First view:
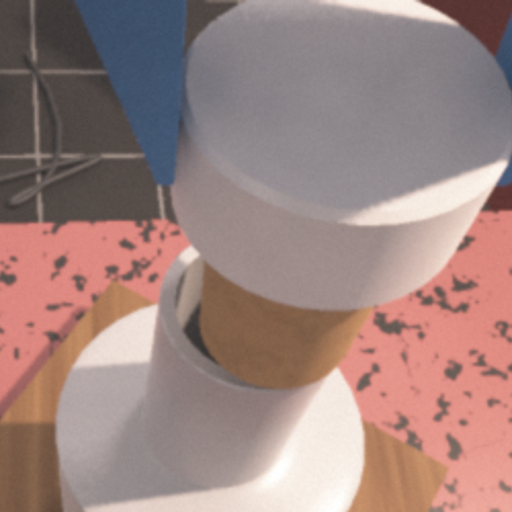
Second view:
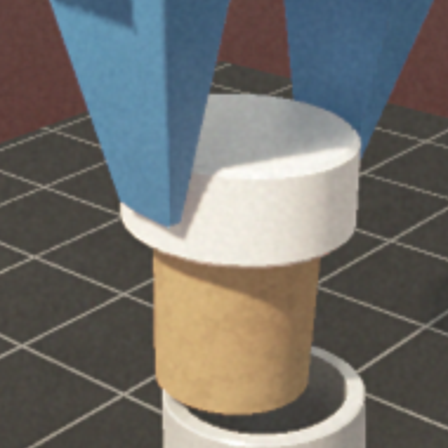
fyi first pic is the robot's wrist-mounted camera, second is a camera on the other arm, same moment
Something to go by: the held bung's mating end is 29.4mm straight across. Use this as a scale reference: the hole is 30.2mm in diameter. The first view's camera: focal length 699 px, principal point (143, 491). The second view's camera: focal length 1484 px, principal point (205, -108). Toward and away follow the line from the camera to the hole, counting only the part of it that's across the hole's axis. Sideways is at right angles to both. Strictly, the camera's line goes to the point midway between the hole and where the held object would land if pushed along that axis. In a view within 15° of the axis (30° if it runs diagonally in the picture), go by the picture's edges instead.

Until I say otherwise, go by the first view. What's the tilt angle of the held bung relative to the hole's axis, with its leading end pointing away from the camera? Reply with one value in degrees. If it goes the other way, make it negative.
0

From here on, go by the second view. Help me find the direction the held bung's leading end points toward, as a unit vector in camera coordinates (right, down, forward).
[-0.04, 0.98, 0.18]

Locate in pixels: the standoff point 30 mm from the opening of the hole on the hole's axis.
(260, 230)

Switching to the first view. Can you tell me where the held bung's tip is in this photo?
(275, 323)

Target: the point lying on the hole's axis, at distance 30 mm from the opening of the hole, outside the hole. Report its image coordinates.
(301, 179)

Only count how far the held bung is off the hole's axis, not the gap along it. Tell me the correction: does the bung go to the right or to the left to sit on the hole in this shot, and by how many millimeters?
To the left, 4 millimeters

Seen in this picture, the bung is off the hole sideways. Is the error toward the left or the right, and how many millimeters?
Toward the right, 4 mm

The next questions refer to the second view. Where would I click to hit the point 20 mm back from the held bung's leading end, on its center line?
(236, 269)

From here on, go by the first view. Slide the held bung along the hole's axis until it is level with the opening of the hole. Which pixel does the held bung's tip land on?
(272, 330)

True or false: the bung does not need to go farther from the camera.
False

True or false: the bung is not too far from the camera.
True

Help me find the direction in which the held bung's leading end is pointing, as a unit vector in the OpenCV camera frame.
[-0.02, 0.40, 0.92]

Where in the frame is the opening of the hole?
(256, 305)

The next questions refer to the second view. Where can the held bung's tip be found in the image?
(231, 373)

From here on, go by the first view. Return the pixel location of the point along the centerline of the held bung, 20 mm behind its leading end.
(300, 243)

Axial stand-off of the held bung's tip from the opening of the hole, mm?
2 mm

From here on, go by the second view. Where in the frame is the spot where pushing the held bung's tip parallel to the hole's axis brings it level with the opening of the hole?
(231, 383)

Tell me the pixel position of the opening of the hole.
(263, 388)

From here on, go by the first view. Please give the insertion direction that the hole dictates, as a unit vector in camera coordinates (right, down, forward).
[-0.07, 0.37, 0.93]
